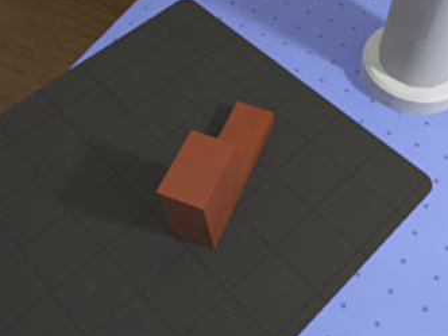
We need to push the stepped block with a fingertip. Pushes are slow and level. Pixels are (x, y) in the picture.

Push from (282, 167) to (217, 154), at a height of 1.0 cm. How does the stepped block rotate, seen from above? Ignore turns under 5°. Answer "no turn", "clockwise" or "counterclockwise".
counterclockwise
